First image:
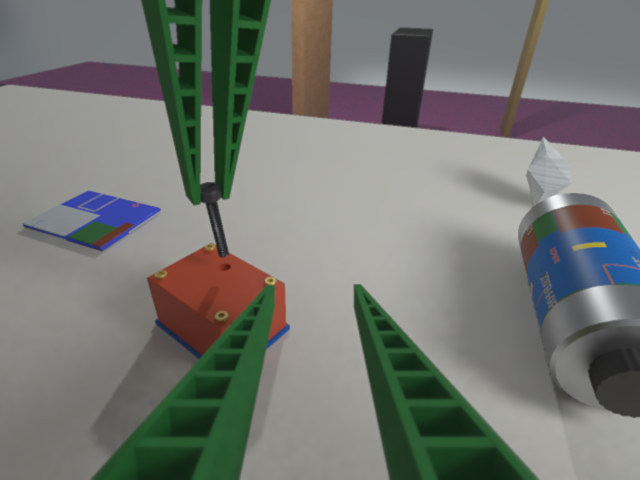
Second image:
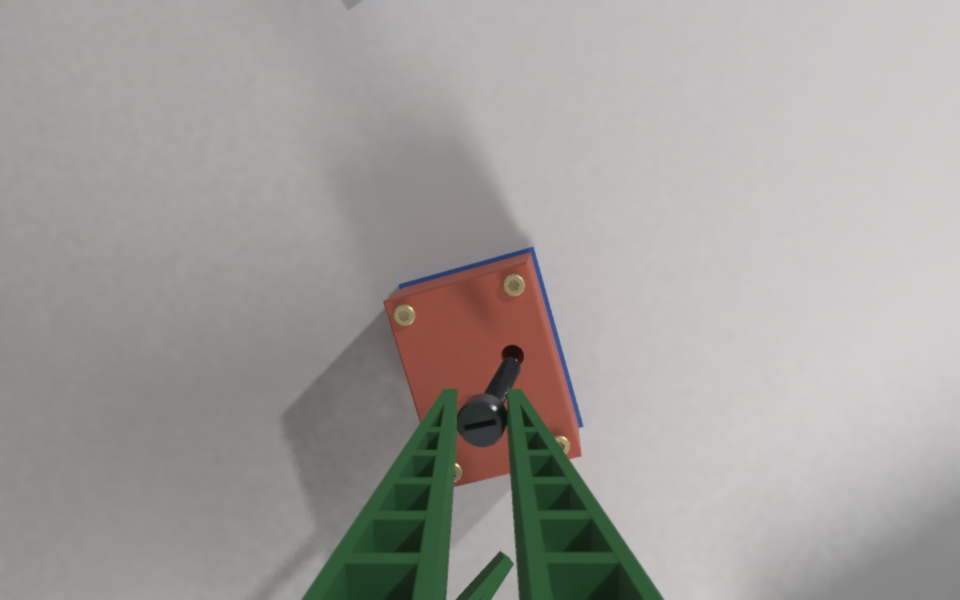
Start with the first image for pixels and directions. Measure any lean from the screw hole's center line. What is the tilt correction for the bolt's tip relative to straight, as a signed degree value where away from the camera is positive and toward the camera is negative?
-6°
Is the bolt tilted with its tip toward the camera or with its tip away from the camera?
It's tilted 6° with its tip away from the camera.
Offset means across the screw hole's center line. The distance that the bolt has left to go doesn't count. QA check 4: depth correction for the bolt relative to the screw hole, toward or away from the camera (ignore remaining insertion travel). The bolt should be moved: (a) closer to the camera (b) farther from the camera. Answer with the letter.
b
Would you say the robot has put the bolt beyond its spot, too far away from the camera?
No
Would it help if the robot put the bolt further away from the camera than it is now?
Yes
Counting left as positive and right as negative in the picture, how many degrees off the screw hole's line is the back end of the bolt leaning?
4°
